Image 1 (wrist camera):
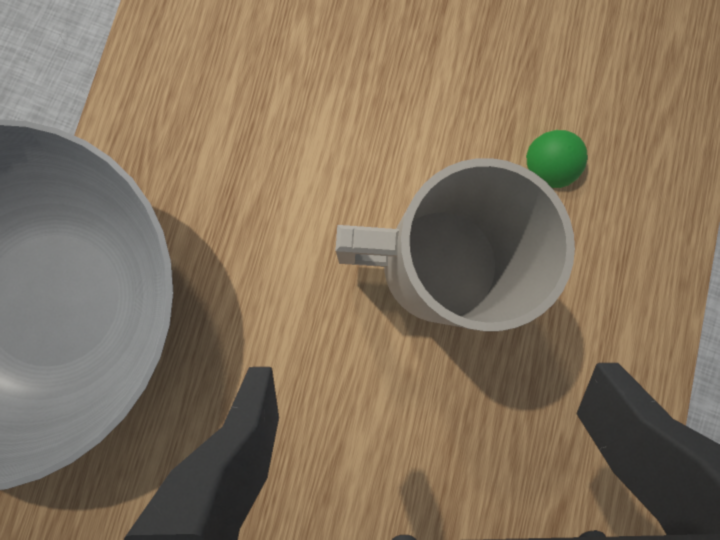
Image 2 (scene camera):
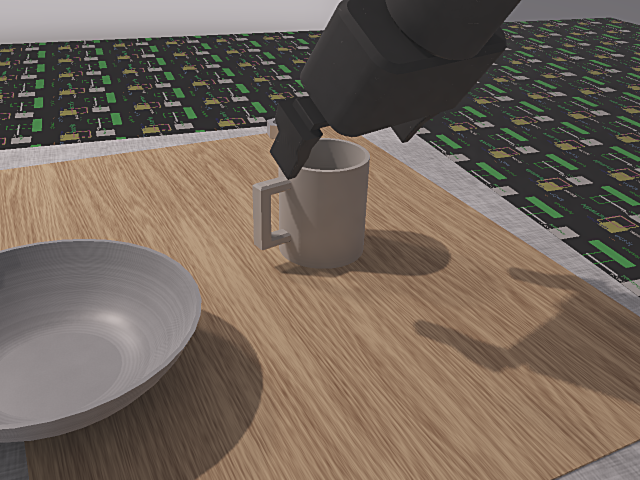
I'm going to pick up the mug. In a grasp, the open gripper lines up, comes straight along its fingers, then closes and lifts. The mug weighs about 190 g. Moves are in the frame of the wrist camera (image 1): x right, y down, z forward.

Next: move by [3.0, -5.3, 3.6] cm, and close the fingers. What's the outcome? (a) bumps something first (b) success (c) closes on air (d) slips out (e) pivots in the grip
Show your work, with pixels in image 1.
Open fingertips: [366, 239] and [606, 238]
Their height above the table: 8.5 cm
Way in: clear.
The fingers overlap it by 0.8 cm from their tips.
Width at the pads: 7.2 cm
Once gripped, the pads press on it about 5° from head-on.
Weight: about 190 g
Center of mass: [445, 256]
The pads can hold that.
Answer: b

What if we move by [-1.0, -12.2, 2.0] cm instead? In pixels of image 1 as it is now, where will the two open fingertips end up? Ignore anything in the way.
[260, 51] and [527, 53]

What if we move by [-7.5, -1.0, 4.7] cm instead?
[130, 336] and [358, 334]
